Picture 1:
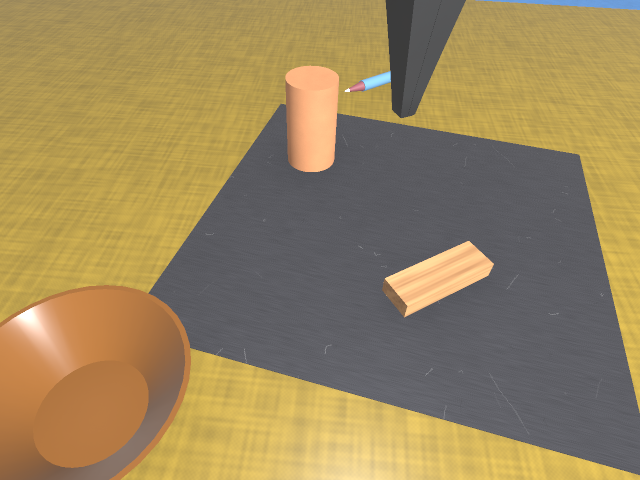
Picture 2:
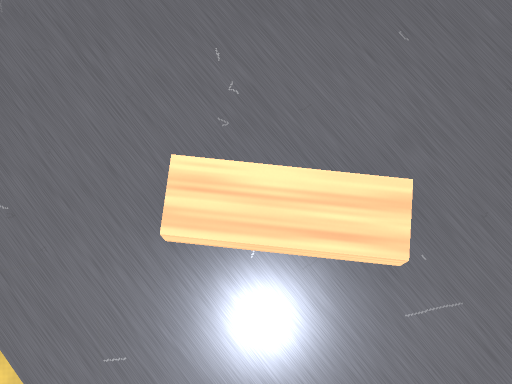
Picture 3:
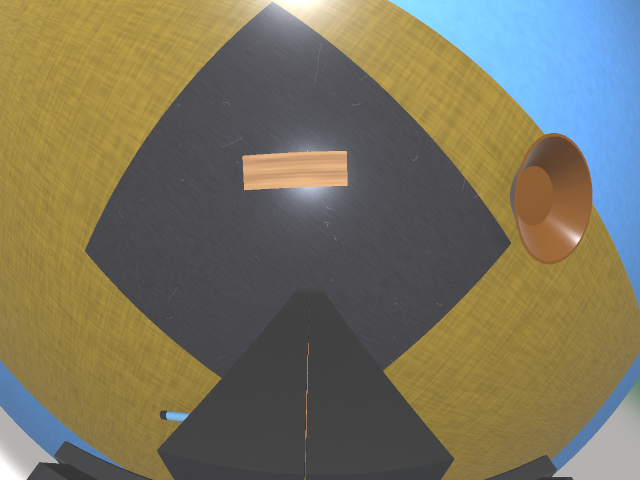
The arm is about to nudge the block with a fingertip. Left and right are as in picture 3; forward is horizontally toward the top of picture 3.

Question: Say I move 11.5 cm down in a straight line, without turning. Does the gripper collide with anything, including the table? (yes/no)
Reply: no
